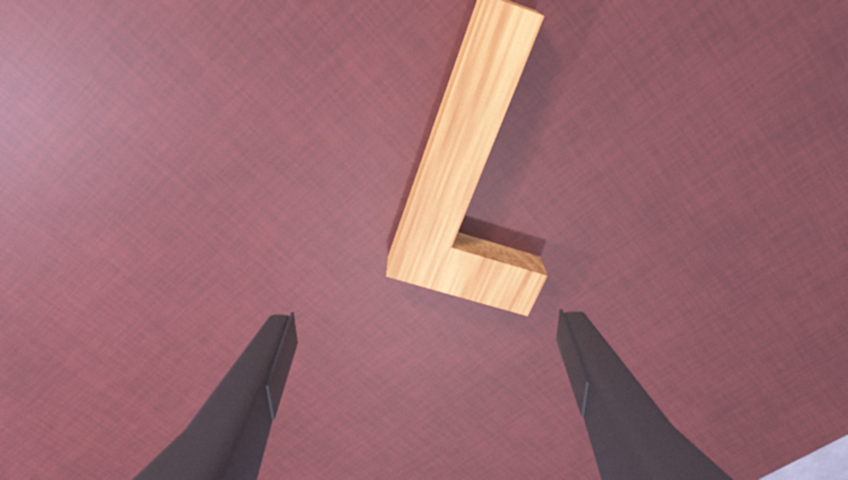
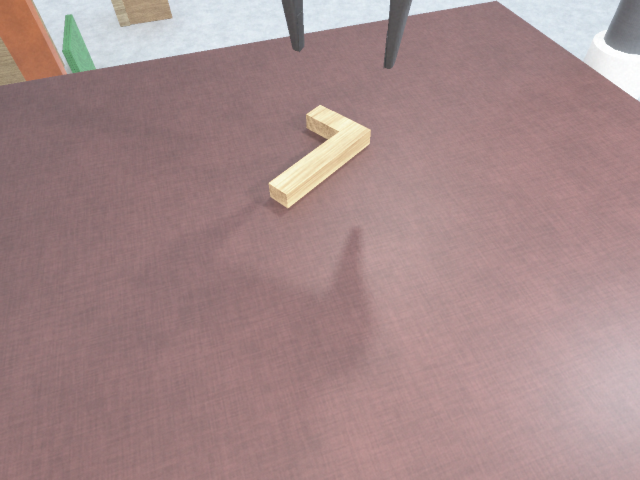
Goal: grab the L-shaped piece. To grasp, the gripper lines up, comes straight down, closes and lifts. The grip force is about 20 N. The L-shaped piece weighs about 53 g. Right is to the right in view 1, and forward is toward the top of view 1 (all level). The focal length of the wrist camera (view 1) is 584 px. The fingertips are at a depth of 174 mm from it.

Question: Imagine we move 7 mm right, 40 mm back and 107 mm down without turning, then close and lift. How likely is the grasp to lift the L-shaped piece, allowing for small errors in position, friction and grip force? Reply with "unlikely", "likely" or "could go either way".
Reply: unlikely

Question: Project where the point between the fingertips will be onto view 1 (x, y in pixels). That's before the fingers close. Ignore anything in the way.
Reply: (438, 263)

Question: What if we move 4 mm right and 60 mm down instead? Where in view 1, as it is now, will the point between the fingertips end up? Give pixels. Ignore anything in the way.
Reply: (434, 234)

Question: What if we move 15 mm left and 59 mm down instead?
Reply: (386, 235)
